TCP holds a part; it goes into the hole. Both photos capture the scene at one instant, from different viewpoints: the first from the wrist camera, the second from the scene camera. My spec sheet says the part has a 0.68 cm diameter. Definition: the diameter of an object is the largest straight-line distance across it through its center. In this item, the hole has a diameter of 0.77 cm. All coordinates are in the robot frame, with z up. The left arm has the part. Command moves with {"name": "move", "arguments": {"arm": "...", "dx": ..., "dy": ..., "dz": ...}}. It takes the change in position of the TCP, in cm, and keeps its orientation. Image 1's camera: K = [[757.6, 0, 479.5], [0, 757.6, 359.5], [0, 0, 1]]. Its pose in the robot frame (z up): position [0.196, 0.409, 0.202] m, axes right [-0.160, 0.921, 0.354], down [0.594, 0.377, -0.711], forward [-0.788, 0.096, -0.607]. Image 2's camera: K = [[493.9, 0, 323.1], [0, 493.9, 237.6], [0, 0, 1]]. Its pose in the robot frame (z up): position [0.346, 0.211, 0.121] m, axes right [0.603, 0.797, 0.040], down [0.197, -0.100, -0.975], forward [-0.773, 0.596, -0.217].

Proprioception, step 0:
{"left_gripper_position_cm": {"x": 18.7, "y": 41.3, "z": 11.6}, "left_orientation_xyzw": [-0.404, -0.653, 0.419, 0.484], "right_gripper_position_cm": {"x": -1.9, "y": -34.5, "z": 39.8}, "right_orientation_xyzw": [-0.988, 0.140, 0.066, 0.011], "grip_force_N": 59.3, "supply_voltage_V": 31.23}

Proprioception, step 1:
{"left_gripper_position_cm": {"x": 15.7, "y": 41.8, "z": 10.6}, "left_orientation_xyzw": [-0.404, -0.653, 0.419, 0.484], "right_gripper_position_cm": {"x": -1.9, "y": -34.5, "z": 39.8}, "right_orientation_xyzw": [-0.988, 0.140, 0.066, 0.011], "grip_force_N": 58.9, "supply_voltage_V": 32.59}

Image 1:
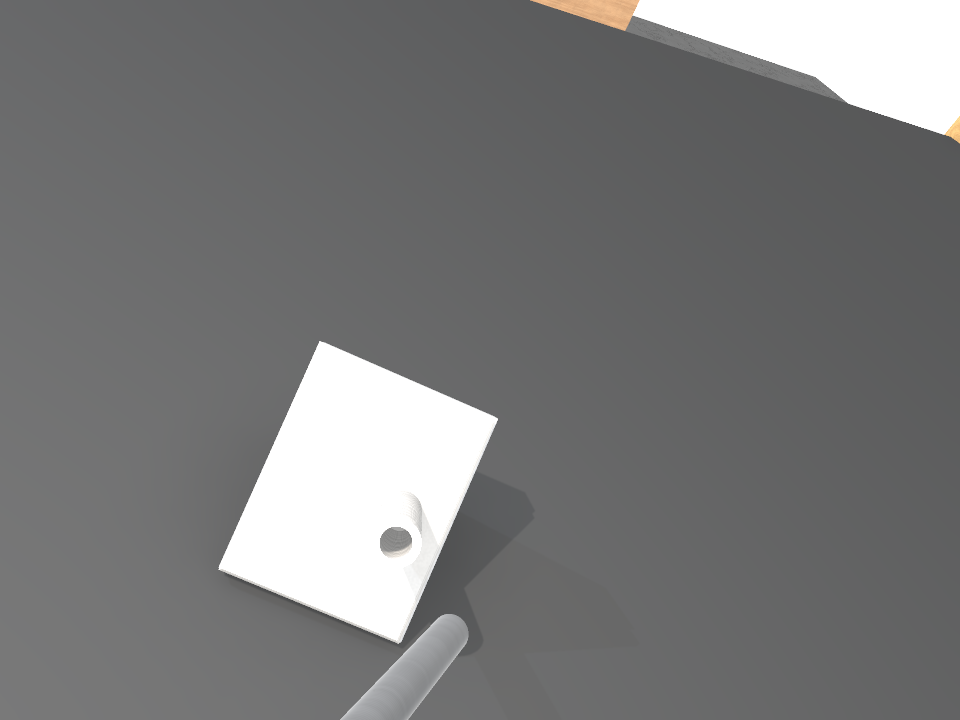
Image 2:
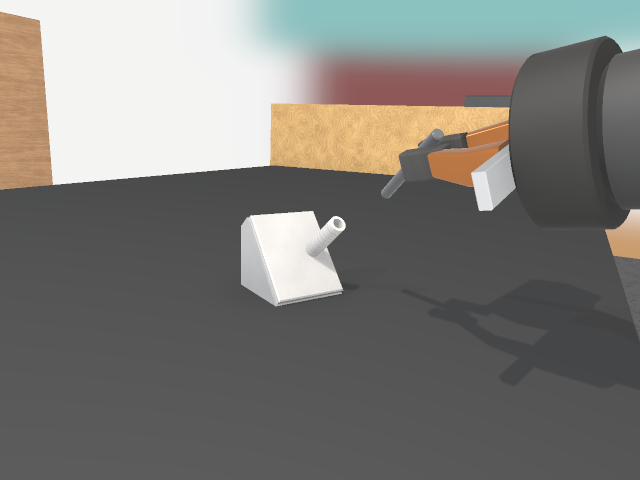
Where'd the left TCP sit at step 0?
{"x": 18.7, "y": 41.3, "z": 11.6}
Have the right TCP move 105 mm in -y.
{"name": "move", "arguments": {"arm": "right", "dx": 0.0, "dy": -10.5, "dz": 0.0}}
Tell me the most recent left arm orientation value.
[-0.404, -0.653, 0.419, 0.484]
